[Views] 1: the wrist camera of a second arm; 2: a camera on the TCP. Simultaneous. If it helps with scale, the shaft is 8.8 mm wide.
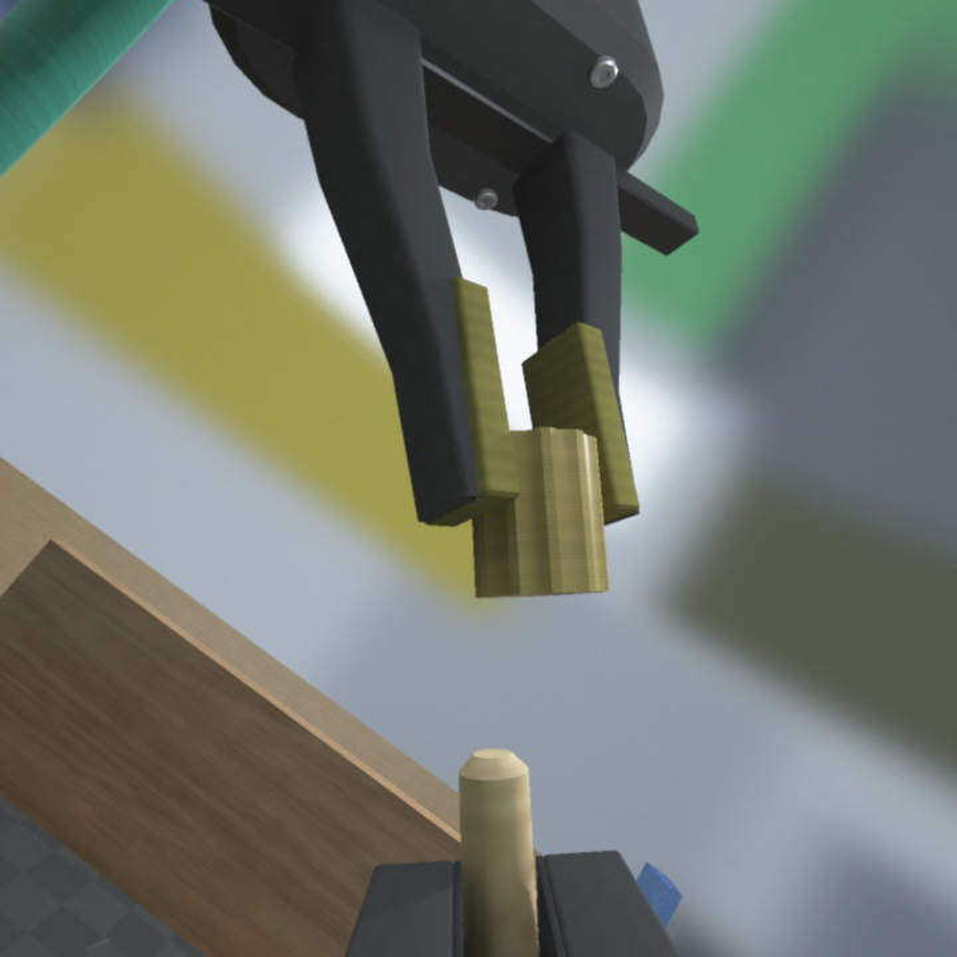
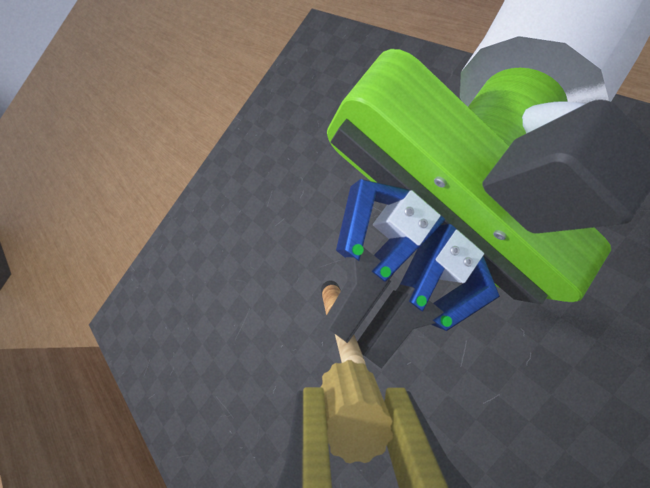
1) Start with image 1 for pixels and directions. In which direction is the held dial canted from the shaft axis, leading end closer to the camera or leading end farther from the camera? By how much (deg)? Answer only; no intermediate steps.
0 deg
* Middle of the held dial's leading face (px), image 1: (542, 594)
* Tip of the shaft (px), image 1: (492, 753)
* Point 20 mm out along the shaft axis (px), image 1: (485, 592)
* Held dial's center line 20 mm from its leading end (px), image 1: (532, 450)
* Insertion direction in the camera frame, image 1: [0.04, 0.98, -0.21]
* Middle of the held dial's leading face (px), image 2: (347, 385)
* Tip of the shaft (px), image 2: (355, 368)
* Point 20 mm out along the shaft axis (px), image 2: (365, 401)
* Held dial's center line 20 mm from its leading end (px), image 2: (358, 431)
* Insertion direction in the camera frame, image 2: [-0.07, -0.14, 0.99]
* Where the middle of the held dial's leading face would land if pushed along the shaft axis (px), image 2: (340, 356)
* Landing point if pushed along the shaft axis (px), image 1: (552, 750)
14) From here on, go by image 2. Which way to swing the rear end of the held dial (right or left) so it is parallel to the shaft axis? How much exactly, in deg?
0 deg
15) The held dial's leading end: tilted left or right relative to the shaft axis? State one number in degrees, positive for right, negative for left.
0
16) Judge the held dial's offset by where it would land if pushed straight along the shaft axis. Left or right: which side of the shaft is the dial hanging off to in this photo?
left
